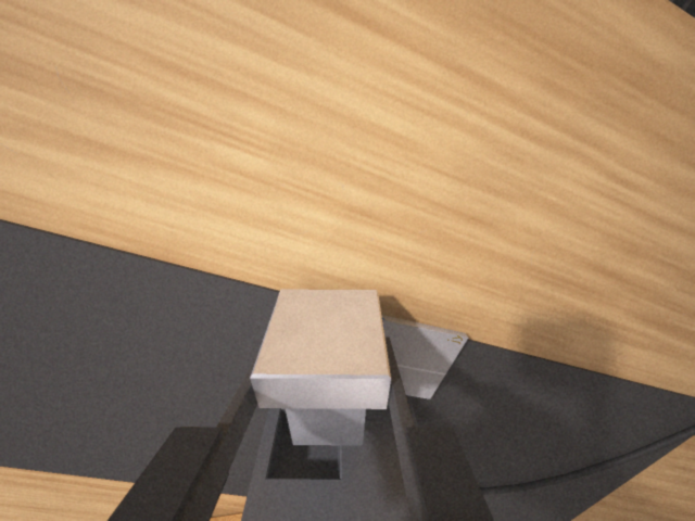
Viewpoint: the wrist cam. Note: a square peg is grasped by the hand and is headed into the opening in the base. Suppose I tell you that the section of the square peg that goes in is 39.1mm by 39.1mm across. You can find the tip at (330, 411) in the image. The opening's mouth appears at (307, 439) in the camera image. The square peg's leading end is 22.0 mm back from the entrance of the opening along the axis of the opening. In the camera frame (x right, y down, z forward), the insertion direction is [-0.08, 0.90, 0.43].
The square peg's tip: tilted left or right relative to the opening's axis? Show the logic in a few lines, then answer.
Tip at (330, 411)
50 mm back along its center line: (327, 359)
If it were straight, that would be at (334, 351)
The difference has a component of 7.2 px left
At about 1.87 px/mm, that's 7.2 / 1.87 = 3.9 mm
Its rear end leans asin(3.9 / 50) = 4° that way, so its tip points right
So: right

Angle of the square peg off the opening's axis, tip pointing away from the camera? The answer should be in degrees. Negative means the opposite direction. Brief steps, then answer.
If it were straight, the square peg would be seen about 34° from end-on
It's seen about 28° from end-on
Its rear end leans 34 - 28 = 6° towards the camera, so its tip points away from the camera
So: 6

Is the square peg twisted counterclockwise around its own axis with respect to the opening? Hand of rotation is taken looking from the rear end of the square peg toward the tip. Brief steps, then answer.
Across its tip, its midline runs from (300, 410) to (359, 411)
Matched to the opening, that would run from (300, 411) to (359, 410)
So it's rolled about 2° clockwise
So: no

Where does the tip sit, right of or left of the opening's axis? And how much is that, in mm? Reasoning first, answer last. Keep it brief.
Tip at (330, 411), opening at (307, 439)
Gap along the axis ≈ 22.0 mm
Pushed straight in, it lands at (328, 432)
Its miss has a component of 20.2 px right
Scale that way ≈ 1.53 px/mm
Offset = 20.2 / 1.53 = 13.2 mm
So: 13.2 mm right

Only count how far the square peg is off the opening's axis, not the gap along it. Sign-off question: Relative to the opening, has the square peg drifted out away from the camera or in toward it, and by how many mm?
Out away from the camera, 4.3 mm

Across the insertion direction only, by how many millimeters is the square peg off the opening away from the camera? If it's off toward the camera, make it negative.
+4.3 mm

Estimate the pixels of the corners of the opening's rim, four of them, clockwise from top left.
(281, 408), (339, 409), (340, 477), (267, 477)

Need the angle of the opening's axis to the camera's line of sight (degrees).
30

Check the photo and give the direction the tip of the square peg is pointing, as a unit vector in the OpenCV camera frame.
[-0.01, 0.85, 0.53]

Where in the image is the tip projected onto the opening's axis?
(308, 417)
